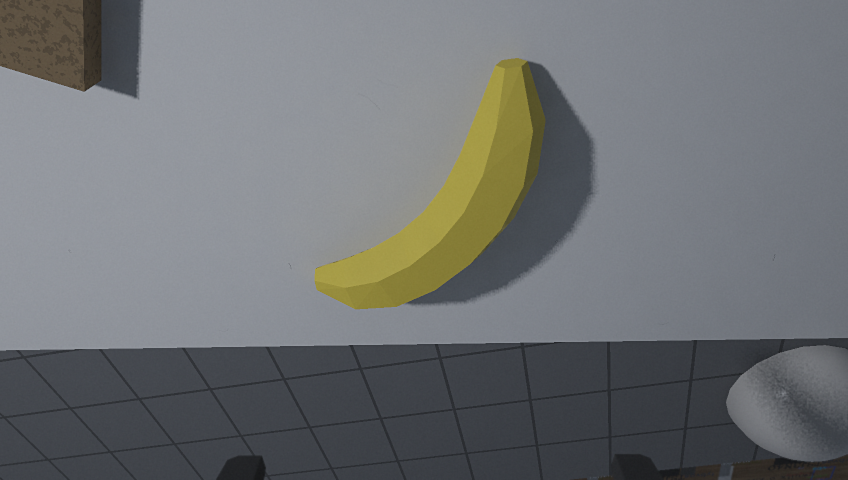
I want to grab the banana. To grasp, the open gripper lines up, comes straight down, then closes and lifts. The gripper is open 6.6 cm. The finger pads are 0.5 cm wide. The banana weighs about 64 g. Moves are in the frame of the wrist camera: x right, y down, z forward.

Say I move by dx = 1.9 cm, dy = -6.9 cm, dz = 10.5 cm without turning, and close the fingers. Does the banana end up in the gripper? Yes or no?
Yes

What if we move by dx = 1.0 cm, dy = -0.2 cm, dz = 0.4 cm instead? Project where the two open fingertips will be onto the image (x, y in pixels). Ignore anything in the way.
(322, 446) and (659, 444)

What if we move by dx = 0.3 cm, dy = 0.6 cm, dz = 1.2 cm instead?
(292, 469) and (606, 467)
